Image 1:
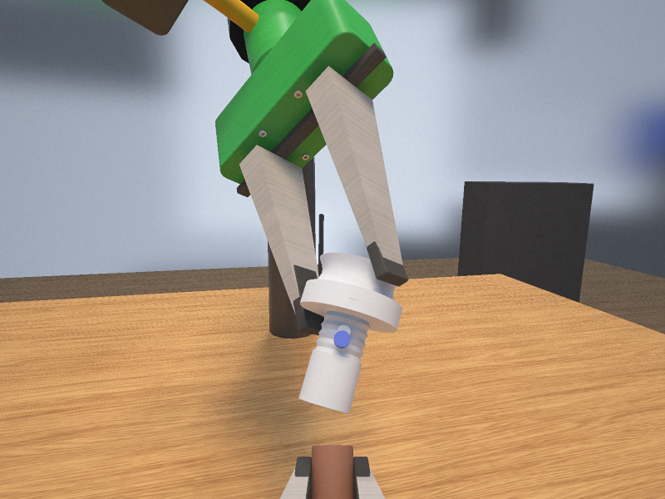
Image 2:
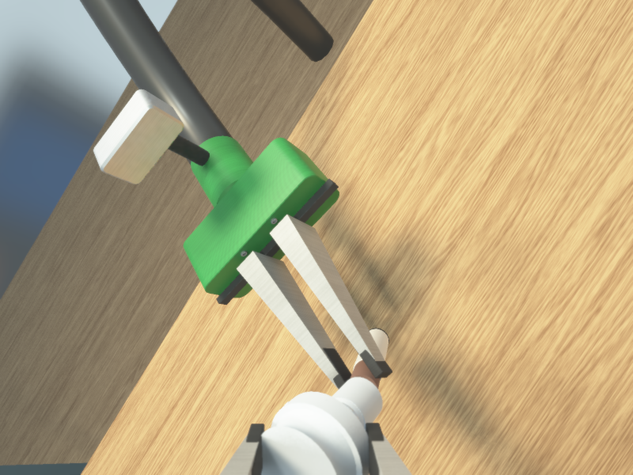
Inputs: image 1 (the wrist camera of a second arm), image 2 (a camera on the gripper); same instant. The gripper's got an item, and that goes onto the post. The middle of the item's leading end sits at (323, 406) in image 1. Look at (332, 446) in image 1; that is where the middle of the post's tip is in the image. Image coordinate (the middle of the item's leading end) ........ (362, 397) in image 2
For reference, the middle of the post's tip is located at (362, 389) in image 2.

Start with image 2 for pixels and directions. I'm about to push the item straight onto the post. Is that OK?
Not yet. Swing the item's rear end 16 deg to the right and 9 deg nearer to the camera, pivoting on its leading end. Shift the item 1.3 mm to the left and 3.6 mm further from the camera. Then slide it straight on.
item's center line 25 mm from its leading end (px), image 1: (339, 349)
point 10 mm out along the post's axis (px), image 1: (332, 420)
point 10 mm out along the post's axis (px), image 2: (360, 397)
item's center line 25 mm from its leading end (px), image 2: (340, 422)
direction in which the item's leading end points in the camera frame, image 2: [0.52, -0.16, 0.84]
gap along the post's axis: 15.9 mm
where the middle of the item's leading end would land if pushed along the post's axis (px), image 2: (366, 384)
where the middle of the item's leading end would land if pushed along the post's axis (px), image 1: (323, 446)
